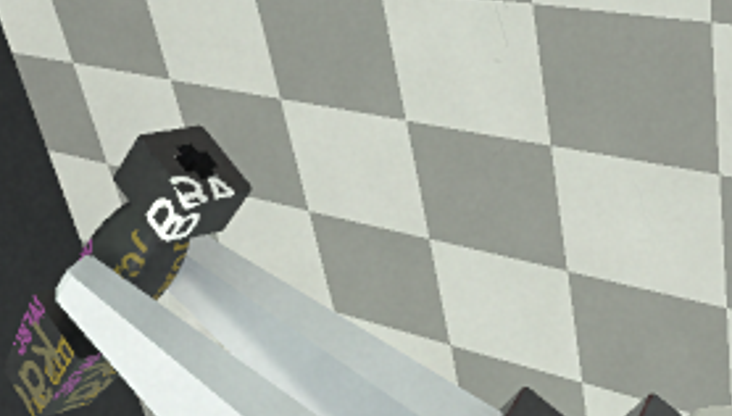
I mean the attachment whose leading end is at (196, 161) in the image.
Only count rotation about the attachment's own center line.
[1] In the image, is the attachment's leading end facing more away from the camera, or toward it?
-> Toward

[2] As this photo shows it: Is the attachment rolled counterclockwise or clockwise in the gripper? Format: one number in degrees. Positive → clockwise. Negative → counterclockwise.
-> +20

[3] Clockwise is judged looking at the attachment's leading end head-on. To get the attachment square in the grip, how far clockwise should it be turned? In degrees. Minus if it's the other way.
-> -20
